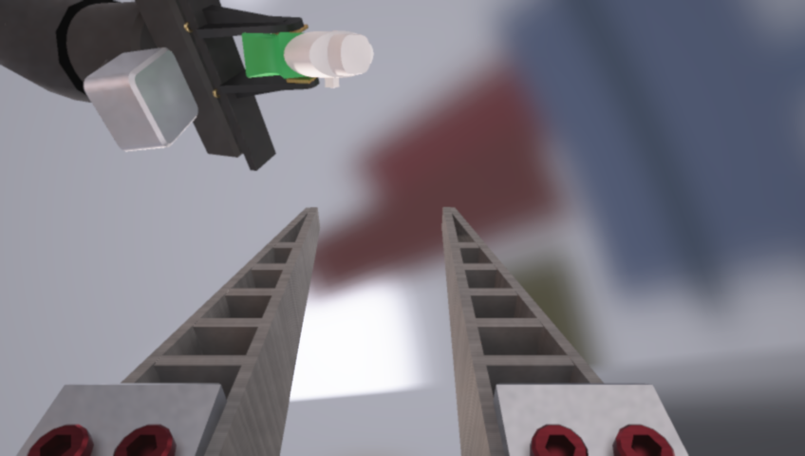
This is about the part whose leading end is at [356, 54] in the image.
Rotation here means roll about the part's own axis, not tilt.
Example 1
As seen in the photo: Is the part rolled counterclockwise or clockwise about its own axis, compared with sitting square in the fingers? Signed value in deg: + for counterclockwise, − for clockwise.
-20

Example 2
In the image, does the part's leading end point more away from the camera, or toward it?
Toward

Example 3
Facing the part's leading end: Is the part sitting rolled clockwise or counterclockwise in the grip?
Clockwise
